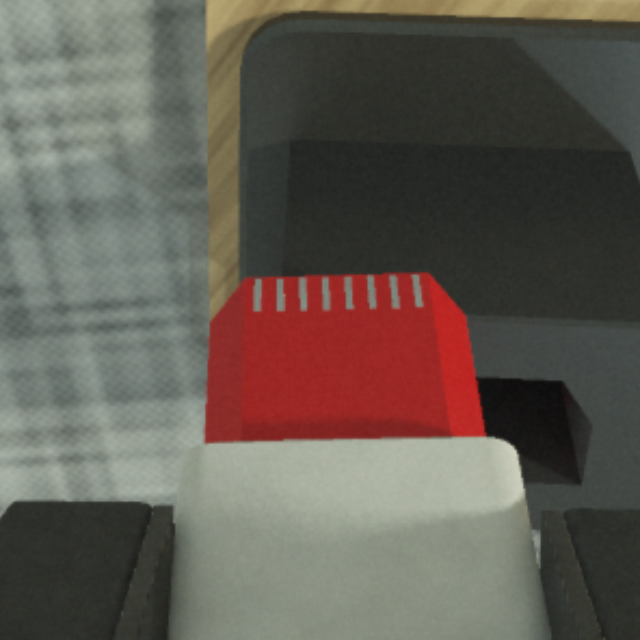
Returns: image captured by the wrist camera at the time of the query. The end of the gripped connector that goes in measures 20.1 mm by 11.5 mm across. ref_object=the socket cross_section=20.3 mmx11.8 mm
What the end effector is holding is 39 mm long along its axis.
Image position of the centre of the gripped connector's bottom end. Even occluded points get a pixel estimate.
[337, 327]
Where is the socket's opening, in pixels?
[469, 429]
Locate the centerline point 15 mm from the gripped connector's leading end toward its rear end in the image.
[345, 478]
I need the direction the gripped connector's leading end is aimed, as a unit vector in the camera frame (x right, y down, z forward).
[0.02, -0.58, 0.82]
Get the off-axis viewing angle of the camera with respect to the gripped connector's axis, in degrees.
45
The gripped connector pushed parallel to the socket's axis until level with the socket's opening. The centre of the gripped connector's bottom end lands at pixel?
[337, 311]
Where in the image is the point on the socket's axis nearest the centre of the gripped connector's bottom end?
[471, 446]
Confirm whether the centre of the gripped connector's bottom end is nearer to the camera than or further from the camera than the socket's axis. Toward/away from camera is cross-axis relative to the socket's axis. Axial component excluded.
nearer
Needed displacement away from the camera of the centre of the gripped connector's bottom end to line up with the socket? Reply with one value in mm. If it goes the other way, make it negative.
13.3
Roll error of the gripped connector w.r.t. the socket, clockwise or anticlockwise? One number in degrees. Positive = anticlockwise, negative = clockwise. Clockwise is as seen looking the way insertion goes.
3
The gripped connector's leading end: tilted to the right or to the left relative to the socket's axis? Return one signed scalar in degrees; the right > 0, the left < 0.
-2
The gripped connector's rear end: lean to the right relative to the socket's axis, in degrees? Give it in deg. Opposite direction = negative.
2
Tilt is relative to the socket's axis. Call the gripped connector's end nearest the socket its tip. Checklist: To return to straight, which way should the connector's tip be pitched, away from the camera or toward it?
The tip should be pitched 5° away from the camera.
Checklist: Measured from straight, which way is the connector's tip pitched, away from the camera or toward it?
The tip is pitched 5° toward the camera.
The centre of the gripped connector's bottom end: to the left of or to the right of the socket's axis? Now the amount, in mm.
10.3 mm left
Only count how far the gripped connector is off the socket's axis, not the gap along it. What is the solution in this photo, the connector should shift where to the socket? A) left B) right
B
